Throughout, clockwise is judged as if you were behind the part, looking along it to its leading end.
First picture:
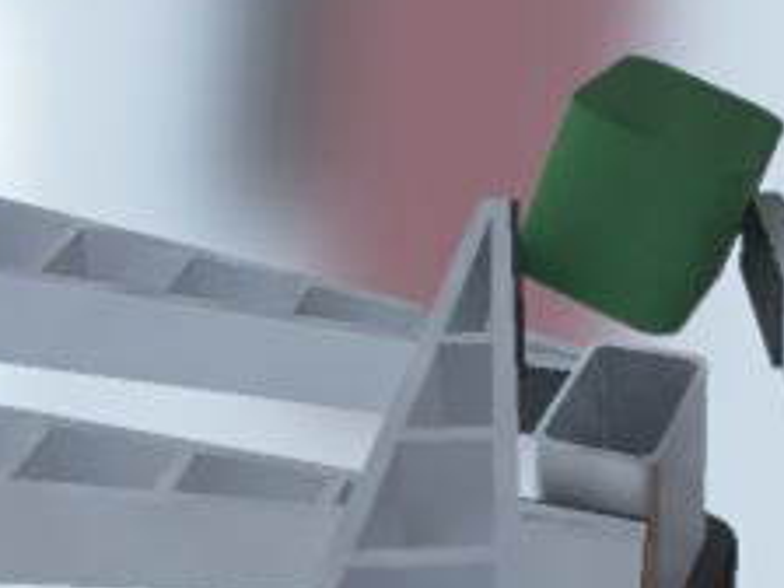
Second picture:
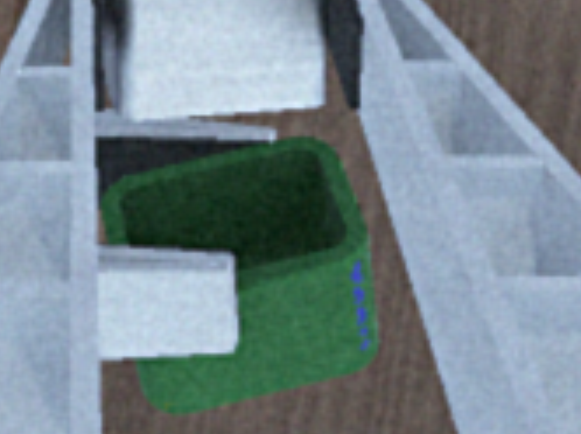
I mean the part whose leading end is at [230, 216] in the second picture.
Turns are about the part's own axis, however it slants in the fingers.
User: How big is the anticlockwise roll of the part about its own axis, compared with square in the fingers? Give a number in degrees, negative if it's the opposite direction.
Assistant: -22

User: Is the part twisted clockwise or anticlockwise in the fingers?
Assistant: clockwise
